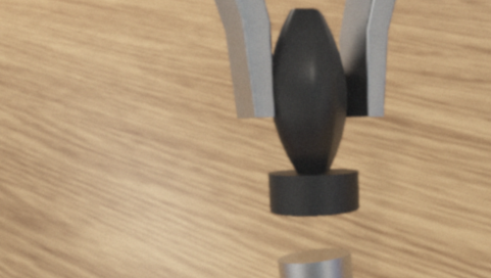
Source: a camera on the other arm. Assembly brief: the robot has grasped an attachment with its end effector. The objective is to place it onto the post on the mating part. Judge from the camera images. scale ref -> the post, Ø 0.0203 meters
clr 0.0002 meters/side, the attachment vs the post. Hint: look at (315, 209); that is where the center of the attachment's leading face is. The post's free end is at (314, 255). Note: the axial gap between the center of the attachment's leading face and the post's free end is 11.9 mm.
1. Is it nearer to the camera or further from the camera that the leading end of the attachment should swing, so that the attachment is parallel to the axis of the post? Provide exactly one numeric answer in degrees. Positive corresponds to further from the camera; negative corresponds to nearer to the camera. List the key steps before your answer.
Leading end at (315, 209)
50 mm back along its center line: (308, 30)
If it were straight, that would be at (296, 32)
The difference has a component of 1.9 px nearer to the camera
At about 0.79 px/mm, that's 1.9 / 0.79 = 2.4 mm
Its tail end leans asin(2.4 / 50) = 3° that way, so its leading end points further from the camera
Final answer: -3
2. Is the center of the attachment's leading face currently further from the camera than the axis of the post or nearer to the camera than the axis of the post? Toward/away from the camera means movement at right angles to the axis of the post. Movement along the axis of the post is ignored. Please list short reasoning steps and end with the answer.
Leading end at (315, 209), post at (314, 255)
Gap along the axis ≈ 11.9 mm
Pushed straight on, it lands at (319, 249)
Its miss has a component of 5.0 px further from the camera
Scale that way ≈ 0.61 px/mm
Offset = 5.0 / 0.61 = 8.2 mm
Final answer: further
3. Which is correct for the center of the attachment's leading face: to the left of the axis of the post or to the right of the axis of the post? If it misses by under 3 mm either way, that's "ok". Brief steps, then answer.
Leading end at (315, 209), post at (314, 255)
Gap along the axis ≈ 11.9 mm
Pushed straight on, it lands at (319, 249)
Its miss has a component of 5.6 px to the right
Scale that way ≈ 3.54 px/mm
Offset = 5.6 / 3.54 = 1.6 mm
Final answer: ok
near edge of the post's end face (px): (315, 262)
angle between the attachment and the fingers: 0 degrees
